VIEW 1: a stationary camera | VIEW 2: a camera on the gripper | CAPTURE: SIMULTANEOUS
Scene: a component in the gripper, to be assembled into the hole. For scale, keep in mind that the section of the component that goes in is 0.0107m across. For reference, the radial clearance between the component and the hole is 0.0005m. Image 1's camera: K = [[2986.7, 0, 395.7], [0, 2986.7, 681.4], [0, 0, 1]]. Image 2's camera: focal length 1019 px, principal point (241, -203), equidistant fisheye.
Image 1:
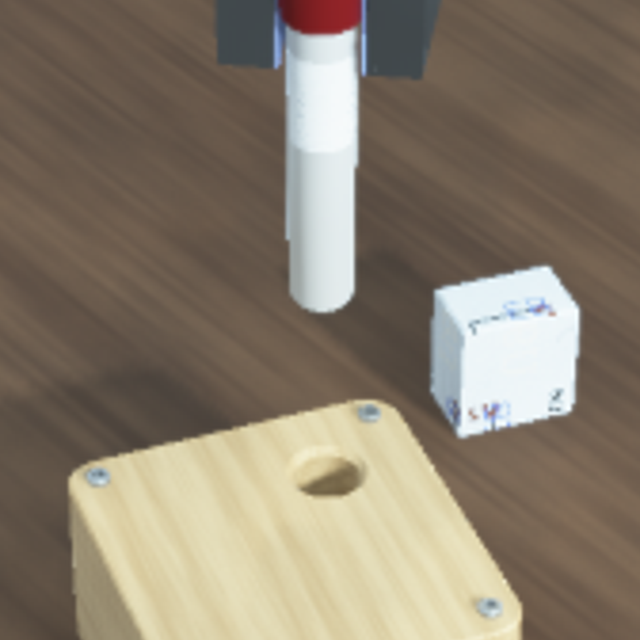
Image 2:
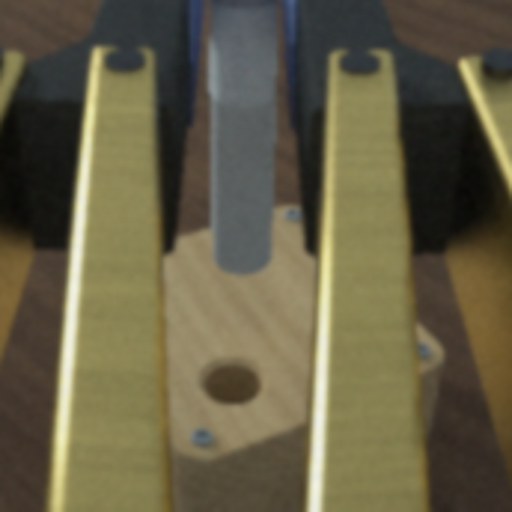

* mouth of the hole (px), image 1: (327, 471)
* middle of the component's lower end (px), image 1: (321, 291)
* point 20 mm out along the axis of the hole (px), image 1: (328, 380)
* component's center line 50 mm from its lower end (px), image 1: (321, 49)
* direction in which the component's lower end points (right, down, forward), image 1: [-0.02, 0.64, 0.77]
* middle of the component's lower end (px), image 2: (242, 259)
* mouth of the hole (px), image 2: (232, 380)
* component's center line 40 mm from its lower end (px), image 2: (243, 61)
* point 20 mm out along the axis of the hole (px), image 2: (233, 313)
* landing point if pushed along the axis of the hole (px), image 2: (240, 390)
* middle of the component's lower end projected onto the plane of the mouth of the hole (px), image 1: (320, 461)
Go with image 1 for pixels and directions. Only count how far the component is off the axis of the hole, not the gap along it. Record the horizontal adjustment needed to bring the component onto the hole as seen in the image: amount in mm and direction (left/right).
1 mm right
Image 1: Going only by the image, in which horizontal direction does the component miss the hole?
Leftward
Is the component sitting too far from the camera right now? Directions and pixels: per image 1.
Yes
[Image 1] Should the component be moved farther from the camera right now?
No
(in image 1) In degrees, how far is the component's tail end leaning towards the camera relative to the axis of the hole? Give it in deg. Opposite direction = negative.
+6
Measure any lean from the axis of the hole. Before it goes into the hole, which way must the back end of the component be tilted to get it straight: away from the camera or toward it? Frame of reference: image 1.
The back end must be tilted 6° away from the camera.
